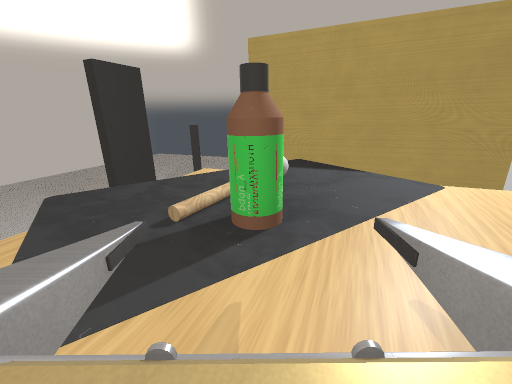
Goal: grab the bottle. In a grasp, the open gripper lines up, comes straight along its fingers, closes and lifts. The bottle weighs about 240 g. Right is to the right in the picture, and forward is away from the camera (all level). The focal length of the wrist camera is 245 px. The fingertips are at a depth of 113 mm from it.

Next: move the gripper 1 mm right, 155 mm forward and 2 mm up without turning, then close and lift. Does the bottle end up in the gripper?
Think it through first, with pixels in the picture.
Open fingertips: [209, 160] and [307, 158]
Their height above the table: 68 mm
Way in: clear.
The fingers overlap it by 28 mm from their tips.
Width at the pads: 56 mm
Once gripped, the pads press on it about 5° from head-on.
Weight: about 240 g
Center of mass: [255, 161]
The pads can hold that.
Answer: Yes.
